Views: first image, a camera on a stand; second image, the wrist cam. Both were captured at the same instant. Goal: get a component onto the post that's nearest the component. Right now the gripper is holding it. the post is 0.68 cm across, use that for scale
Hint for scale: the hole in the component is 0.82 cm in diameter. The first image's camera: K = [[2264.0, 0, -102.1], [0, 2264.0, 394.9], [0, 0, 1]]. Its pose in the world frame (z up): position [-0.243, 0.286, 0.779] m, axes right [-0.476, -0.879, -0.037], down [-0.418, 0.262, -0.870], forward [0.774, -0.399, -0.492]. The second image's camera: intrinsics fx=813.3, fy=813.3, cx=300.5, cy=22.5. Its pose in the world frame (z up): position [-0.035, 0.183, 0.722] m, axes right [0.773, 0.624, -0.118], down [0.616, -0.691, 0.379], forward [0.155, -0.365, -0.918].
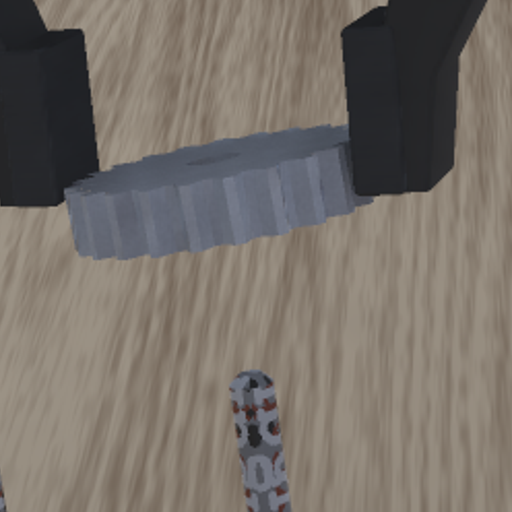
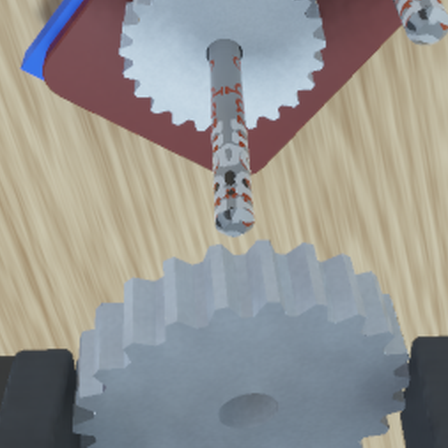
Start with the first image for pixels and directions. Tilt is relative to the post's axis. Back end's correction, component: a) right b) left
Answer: a

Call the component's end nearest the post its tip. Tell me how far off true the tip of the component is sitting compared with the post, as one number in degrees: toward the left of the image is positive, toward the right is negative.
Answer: -3°

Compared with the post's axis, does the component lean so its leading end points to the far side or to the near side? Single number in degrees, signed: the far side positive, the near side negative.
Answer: -2

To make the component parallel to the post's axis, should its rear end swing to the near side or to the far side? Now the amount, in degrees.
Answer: near side, 2 degrees

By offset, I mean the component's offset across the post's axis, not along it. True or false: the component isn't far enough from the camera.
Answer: True

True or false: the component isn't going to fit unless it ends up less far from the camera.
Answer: False

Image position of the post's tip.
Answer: (249, 373)

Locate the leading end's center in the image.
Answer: (226, 221)

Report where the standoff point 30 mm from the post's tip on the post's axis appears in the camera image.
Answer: (222, 180)

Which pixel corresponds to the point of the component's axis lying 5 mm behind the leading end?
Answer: (220, 188)

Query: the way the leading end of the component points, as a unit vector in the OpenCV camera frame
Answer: [0.21, 0.96, 0.20]

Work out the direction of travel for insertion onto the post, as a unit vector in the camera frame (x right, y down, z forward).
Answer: [0.17, 0.95, 0.24]

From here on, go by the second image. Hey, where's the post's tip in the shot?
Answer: (235, 229)

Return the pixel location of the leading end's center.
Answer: (240, 348)

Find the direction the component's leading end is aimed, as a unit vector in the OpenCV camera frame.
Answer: [-0.17, -0.56, 0.81]

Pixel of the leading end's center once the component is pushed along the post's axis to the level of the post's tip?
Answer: (233, 222)

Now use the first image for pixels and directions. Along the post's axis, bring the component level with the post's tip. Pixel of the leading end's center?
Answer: (248, 376)

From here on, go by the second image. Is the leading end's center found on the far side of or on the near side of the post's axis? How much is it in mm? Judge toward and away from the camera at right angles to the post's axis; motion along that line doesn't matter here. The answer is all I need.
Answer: near side, 1.6 mm
